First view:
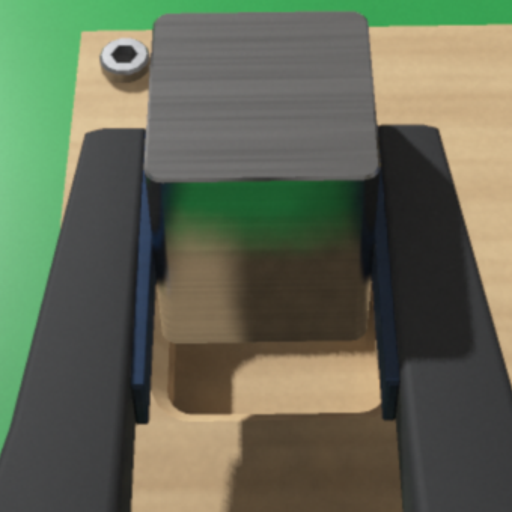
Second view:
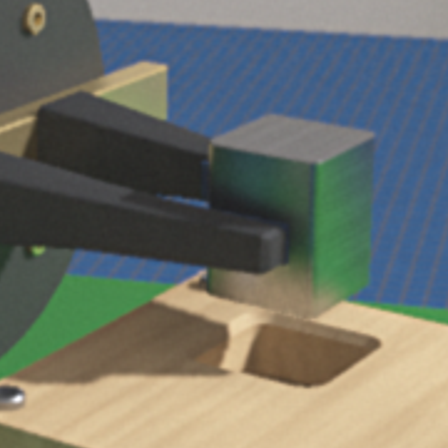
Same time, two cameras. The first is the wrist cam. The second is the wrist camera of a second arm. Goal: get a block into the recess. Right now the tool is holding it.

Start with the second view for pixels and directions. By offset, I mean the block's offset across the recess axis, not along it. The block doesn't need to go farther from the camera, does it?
No, it doesn't.

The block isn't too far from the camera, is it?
Yes, it is.

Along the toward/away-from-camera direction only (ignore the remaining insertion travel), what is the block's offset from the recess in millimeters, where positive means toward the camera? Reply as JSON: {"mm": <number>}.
{"mm": -0.9}
